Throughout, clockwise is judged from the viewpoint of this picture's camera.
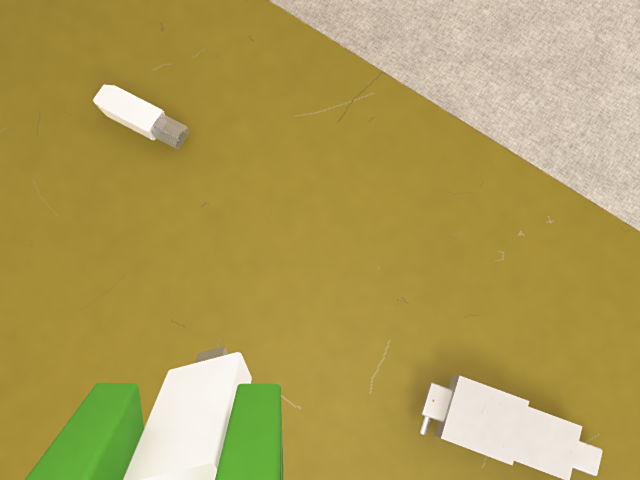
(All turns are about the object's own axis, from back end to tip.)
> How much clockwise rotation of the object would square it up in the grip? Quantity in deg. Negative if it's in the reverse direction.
17

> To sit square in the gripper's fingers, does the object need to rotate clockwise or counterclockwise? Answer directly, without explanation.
clockwise

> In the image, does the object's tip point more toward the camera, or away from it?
away
